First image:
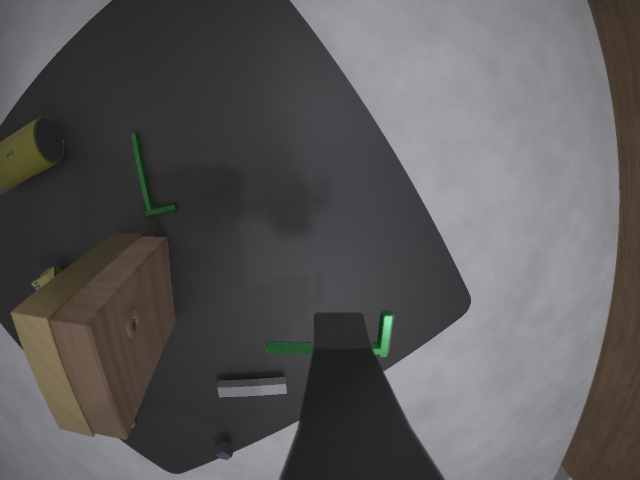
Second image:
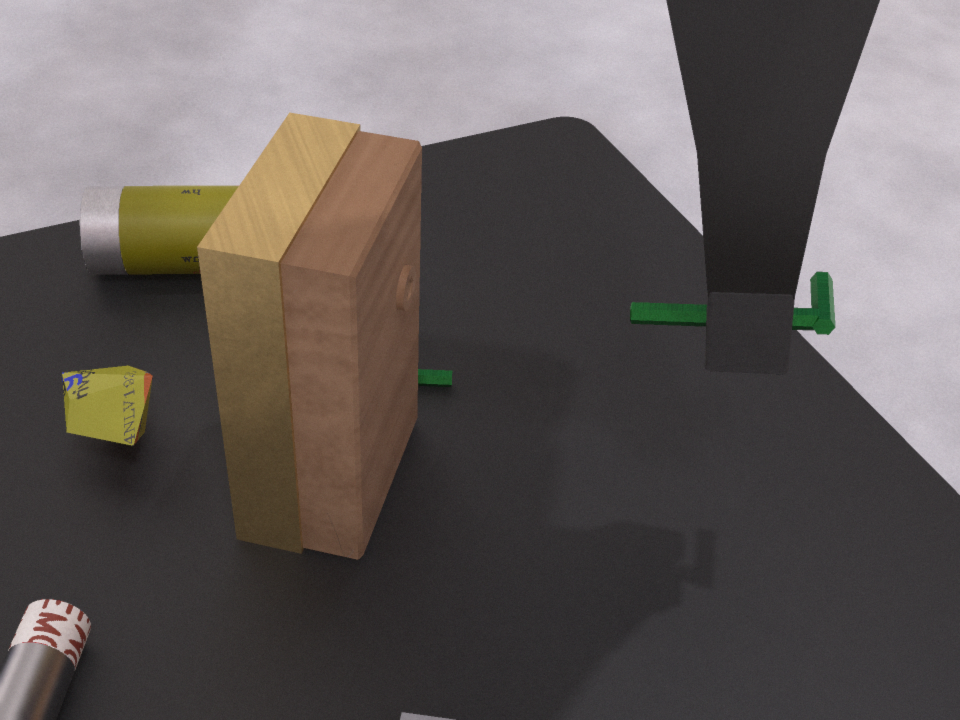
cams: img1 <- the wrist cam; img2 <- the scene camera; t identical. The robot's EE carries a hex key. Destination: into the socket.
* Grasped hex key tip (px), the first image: [266, 346]
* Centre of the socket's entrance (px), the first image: [135, 323]
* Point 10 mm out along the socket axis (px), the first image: [159, 326]
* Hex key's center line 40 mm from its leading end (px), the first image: [382, 348]
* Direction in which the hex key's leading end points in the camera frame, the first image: [-1.00, -0.02, -0.01]
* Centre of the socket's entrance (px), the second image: [409, 288]
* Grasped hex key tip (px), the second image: [630, 313]
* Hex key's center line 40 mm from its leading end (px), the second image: [823, 319]
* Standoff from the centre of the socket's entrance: 4.98 cm
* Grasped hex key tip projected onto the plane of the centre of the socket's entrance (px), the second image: [407, 271]
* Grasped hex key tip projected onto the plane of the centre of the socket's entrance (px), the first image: [130, 338]

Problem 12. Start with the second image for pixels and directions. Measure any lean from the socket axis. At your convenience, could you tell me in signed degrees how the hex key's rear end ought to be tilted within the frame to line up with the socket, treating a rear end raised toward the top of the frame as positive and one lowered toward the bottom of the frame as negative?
-8°

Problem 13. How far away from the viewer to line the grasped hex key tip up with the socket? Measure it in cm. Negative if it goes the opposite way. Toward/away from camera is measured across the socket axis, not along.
0.60

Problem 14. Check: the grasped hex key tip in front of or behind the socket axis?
In front

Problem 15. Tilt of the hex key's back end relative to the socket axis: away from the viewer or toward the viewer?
Toward

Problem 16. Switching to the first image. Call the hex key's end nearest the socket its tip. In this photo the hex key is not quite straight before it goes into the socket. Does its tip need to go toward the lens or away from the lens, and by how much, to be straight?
Toward the lens, 9°

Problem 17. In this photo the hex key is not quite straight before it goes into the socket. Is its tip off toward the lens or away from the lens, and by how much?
Away from the lens, 9°
